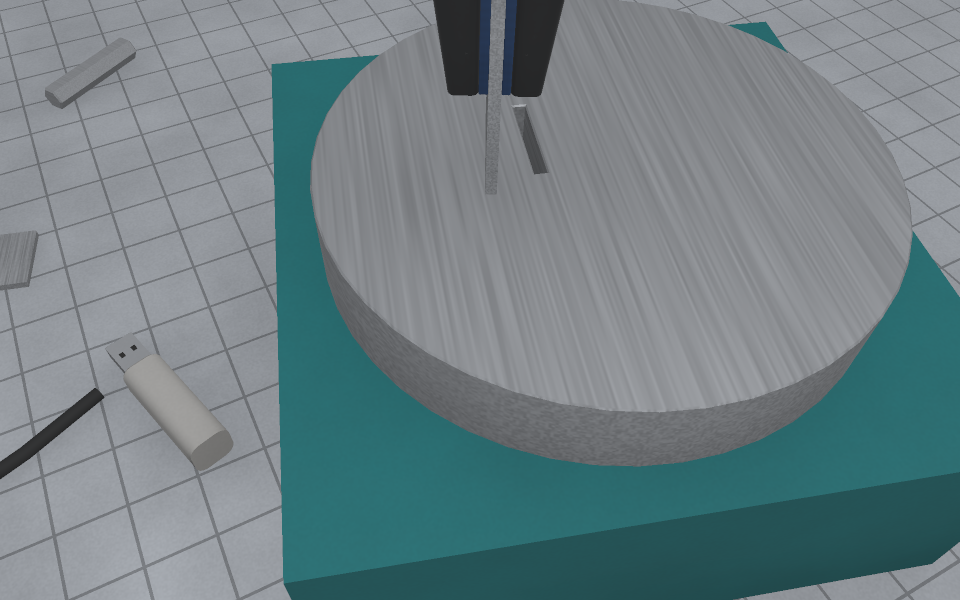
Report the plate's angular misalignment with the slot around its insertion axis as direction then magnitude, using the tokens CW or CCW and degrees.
CW 10.5
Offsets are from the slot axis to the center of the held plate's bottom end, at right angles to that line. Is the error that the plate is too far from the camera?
No
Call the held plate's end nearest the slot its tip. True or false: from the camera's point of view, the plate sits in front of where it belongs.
True
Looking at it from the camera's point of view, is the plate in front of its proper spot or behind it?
front
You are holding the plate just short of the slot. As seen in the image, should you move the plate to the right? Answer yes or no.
Yes
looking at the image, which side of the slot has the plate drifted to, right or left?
left
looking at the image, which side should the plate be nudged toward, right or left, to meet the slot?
right
